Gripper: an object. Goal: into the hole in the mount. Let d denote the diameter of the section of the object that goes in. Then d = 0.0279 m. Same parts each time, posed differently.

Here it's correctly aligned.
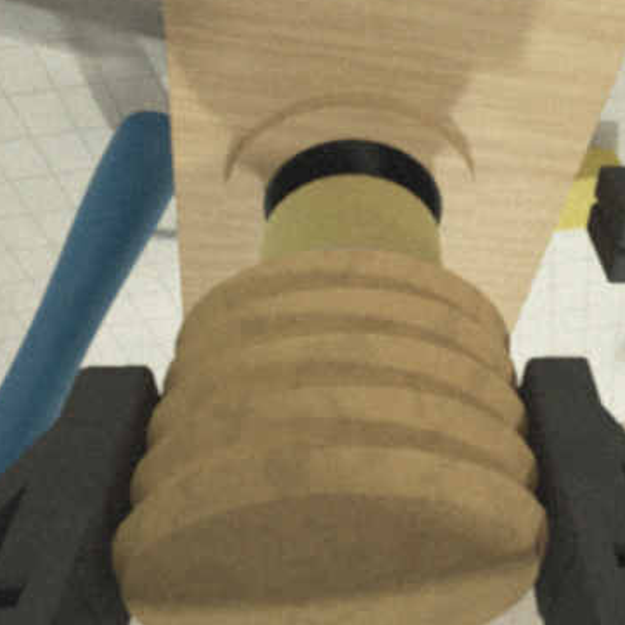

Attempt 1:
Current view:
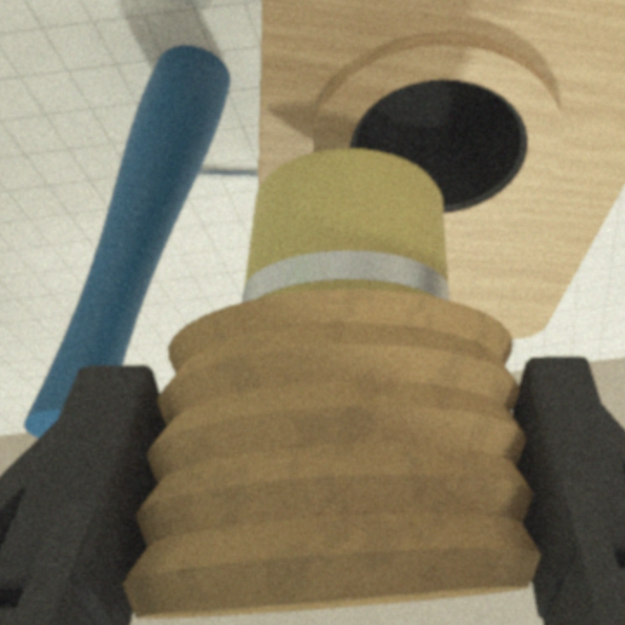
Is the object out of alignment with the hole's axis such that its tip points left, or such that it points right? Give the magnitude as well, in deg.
Right, 0.5 degrees
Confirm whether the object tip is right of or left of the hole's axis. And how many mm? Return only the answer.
Left, 14.5 mm
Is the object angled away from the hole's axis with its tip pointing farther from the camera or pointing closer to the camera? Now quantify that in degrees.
Closer, 12.0 degrees
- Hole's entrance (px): (439, 153)
